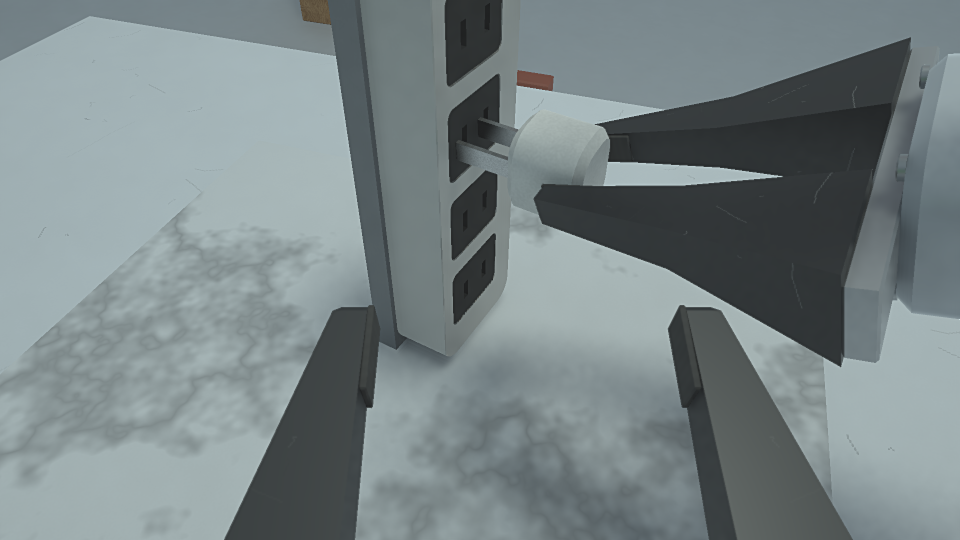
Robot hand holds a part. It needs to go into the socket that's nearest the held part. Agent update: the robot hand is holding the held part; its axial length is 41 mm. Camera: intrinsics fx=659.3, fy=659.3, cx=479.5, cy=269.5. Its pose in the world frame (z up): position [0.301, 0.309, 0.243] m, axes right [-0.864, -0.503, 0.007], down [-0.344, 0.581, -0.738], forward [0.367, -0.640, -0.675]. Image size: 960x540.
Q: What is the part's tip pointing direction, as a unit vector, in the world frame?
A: [1.00, 0.00, 0.02]
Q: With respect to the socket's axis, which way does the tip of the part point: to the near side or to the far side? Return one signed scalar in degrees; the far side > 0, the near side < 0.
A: -1
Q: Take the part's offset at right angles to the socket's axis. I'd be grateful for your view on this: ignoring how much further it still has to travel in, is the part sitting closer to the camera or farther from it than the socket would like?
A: closer
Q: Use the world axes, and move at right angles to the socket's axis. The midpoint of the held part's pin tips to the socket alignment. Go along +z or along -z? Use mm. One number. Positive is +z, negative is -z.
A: +0.8
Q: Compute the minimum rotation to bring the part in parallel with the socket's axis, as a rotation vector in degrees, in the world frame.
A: [0, 1, 0]
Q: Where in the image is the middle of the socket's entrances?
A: [475, 128]
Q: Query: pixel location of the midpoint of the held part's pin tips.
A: [467, 137]
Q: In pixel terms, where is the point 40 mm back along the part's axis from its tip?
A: [591, 179]
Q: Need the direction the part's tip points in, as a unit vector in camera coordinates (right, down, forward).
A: [-0.86, -0.36, 0.35]
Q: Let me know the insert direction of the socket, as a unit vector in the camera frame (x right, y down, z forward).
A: [-0.86, -0.34, 0.37]
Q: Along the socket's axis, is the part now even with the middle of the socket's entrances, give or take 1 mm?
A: yes
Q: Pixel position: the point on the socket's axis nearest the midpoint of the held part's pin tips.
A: [476, 128]
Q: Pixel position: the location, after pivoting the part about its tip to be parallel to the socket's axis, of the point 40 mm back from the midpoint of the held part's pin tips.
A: [591, 177]
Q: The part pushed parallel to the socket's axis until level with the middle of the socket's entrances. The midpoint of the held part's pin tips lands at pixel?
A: [467, 137]
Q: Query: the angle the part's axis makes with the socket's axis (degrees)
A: 1°
